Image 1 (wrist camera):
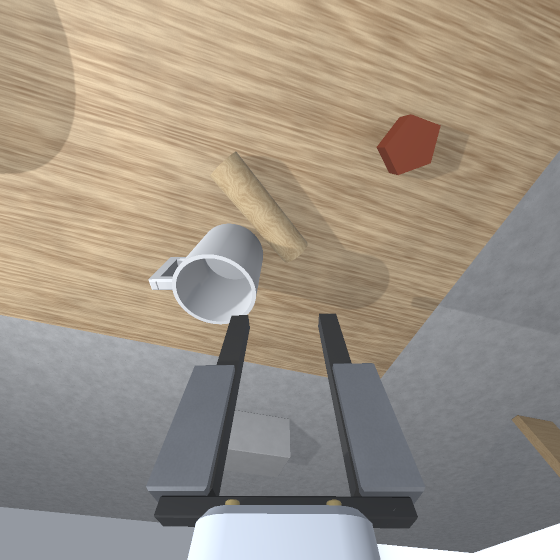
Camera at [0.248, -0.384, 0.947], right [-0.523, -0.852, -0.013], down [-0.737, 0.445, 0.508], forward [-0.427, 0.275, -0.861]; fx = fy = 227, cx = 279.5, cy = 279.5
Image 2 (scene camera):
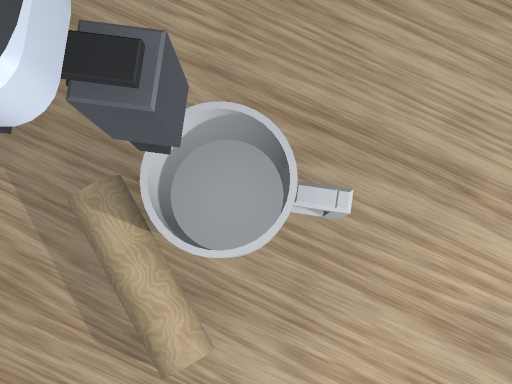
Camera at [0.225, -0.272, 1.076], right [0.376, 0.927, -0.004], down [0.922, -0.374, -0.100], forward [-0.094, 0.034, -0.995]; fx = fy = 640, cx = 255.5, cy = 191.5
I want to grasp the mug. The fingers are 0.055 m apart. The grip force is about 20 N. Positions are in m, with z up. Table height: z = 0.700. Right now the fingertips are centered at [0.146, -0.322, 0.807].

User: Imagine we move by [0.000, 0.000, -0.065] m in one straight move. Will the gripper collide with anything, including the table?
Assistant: Yes.
